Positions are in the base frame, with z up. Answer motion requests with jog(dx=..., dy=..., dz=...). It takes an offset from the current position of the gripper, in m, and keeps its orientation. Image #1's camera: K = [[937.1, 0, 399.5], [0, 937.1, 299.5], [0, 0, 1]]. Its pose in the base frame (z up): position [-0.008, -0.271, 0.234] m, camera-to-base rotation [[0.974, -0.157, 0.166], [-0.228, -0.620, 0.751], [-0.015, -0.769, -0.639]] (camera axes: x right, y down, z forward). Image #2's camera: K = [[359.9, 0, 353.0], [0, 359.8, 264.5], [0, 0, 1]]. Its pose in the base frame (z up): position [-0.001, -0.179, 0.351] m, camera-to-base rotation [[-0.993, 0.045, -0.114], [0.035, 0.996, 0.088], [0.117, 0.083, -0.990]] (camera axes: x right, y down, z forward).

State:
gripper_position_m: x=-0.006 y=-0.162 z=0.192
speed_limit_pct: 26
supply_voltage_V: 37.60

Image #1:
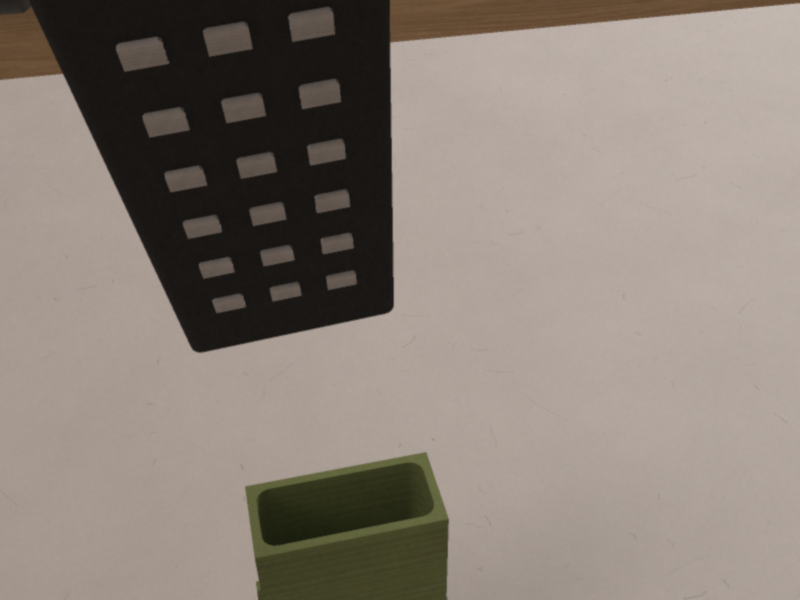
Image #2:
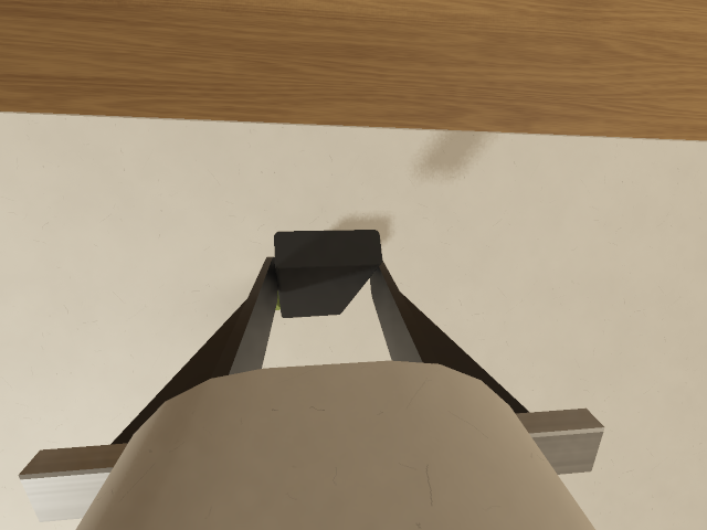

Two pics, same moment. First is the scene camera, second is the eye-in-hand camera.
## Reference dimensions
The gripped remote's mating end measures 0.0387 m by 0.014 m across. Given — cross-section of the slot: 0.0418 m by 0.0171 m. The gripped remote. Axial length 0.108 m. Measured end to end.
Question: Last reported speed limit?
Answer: 26%

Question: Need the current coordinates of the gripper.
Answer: x=-0.006 y=-0.162 z=0.192

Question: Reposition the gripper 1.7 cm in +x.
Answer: jog(dx=0.017, dy=0.000, dz=0.000)

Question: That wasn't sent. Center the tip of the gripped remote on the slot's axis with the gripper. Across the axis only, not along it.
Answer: jog(dx=0.008, dy=0.005, dz=0.000)
